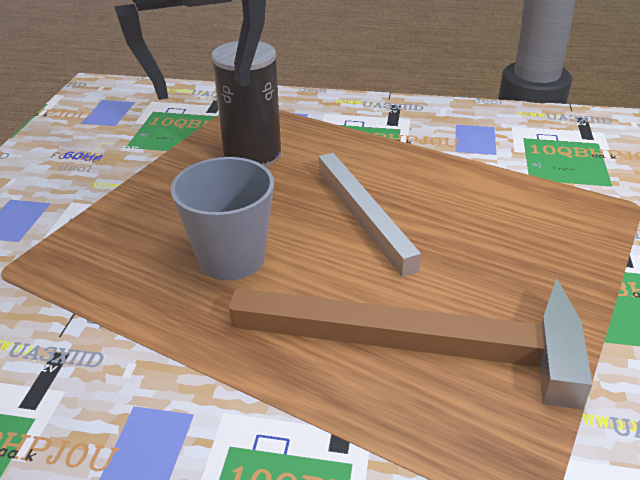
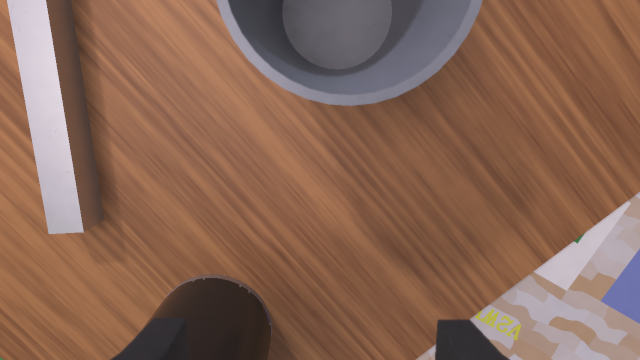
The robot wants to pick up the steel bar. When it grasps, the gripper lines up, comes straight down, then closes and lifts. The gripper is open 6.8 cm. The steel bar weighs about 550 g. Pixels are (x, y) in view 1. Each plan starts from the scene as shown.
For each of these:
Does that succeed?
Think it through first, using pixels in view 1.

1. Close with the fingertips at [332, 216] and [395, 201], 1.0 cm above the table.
Way in: clear.
The fingers overlap it by 1.2 cm from their tips.
Width at the pads: 1.8 cm
Once gripped, the pads press on it head-on.
Weight: about 550 g
Center of mass: [364, 208], 0.1 cm horizontally from the middle of where it's gripped
The pads can hold that.
Answer: Yes.

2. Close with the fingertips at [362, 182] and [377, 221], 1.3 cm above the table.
Way in: a finger hits the steel bar at [385, 213].
Answer: No.

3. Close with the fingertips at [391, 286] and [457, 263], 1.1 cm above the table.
Way in: clear.
Between the pads: nothing. They close 0.6 cm to the side of it.
Answer: No.

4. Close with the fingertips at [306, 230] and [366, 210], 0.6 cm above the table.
Way in: a finger hits the steel bar at [367, 191].
Answer: No.

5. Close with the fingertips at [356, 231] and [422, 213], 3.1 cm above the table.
Way in: clear.
Between the pads: nothing. They close 1.0 cm short of it.
Answer: No.
